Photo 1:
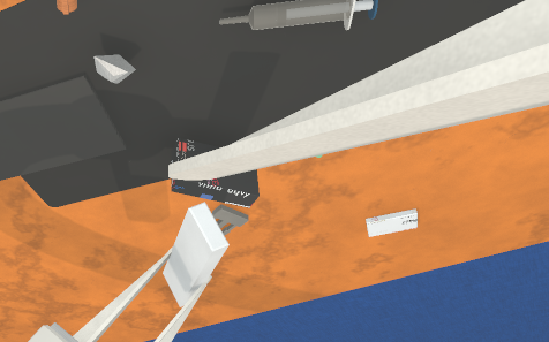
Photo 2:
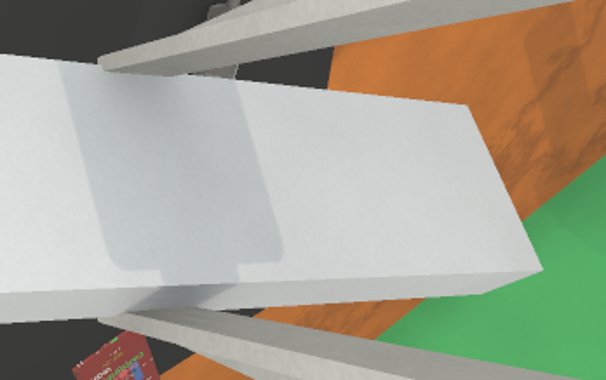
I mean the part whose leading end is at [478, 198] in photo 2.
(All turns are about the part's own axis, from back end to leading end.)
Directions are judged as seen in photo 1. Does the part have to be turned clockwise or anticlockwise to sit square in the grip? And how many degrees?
anticlockwise, 26°
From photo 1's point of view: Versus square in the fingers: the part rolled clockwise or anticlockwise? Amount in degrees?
clockwise, 26°
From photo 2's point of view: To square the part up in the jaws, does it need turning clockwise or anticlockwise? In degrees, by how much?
clockwise, 26°
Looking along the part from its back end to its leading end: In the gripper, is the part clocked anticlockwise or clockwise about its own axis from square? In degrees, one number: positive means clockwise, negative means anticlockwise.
-26
